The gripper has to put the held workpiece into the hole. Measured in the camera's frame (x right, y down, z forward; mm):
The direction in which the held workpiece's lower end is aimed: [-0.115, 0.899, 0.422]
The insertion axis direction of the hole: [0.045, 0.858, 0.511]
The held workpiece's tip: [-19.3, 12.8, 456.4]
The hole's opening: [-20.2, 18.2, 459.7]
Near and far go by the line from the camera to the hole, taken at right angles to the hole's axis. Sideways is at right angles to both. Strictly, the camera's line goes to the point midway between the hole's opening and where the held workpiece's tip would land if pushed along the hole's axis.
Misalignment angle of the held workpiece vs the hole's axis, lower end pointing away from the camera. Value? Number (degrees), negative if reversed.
-5
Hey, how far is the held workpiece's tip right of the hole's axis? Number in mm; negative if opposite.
1.1
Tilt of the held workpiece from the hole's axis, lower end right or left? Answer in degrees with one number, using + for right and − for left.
-10
